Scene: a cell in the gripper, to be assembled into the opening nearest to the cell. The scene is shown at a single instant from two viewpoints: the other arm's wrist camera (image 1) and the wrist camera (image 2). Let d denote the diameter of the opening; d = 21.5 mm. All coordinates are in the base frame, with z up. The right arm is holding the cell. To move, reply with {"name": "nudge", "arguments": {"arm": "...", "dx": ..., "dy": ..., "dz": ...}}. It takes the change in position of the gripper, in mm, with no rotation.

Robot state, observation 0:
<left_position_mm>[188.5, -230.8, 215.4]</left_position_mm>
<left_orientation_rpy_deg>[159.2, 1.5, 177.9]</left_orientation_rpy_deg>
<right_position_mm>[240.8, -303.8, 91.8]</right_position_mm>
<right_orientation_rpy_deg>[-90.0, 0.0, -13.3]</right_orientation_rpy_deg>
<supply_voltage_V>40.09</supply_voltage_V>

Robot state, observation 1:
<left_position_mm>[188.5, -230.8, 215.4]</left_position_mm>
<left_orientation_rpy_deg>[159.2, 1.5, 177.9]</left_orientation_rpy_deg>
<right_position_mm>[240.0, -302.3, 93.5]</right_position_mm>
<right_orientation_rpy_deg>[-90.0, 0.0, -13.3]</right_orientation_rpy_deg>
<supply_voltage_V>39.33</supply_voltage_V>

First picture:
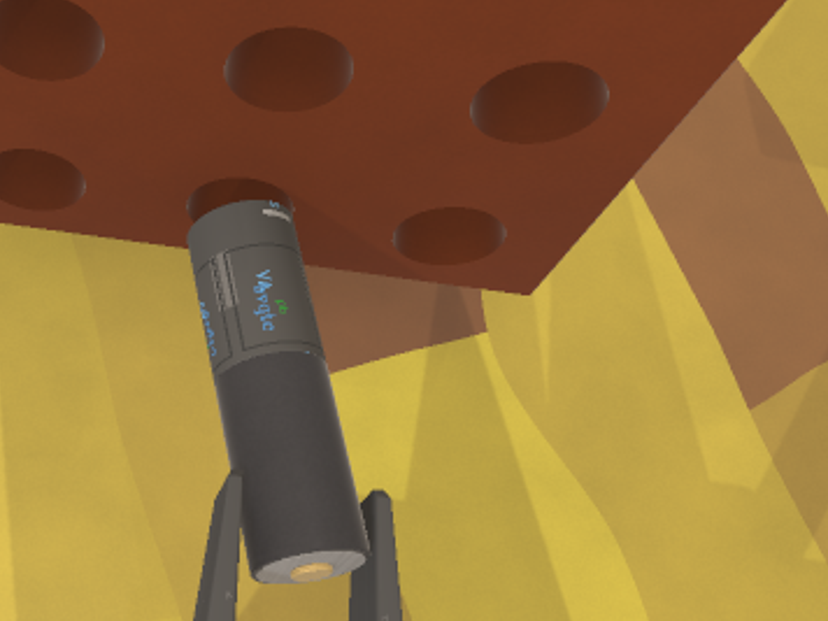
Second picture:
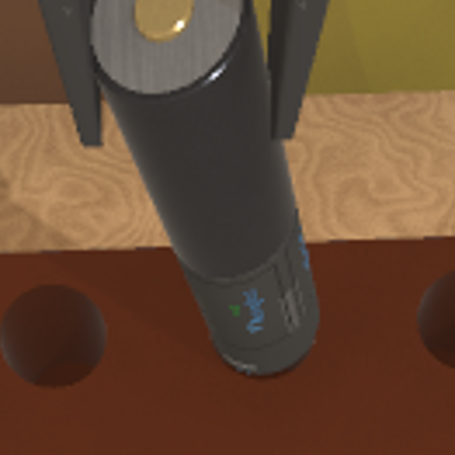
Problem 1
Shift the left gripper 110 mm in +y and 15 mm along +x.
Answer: {"name": "nudge", "arguments": {"arm": "left", "dx": 15.0, "dy": 110.0, "dz": 0.0}}
